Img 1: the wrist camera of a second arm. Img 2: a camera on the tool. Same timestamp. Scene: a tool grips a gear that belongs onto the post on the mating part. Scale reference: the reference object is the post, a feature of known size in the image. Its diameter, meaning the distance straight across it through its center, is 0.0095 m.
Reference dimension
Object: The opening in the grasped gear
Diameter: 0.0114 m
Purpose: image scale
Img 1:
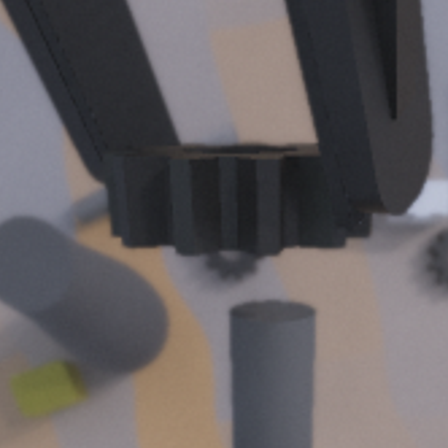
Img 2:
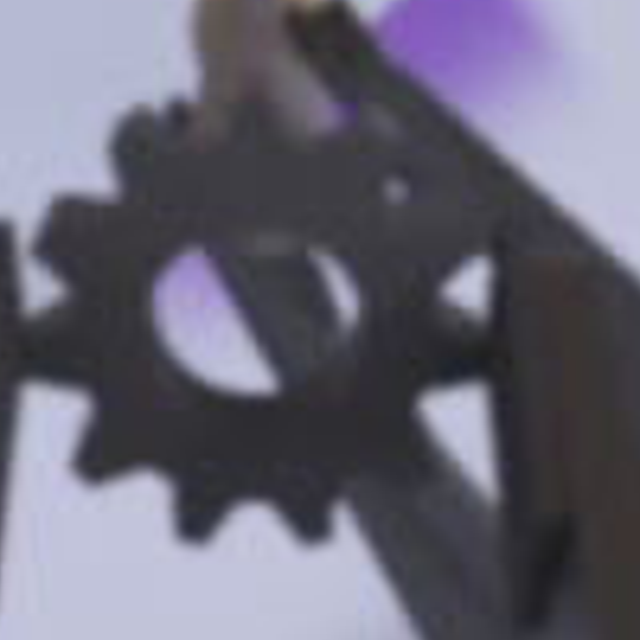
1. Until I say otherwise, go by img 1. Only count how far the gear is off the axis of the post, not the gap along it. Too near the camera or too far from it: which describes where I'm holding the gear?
Too near the camera.
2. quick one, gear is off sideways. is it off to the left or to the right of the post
to the left
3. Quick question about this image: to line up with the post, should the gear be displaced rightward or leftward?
It should be displaced rightward.
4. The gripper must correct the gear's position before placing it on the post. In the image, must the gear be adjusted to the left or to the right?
To the right
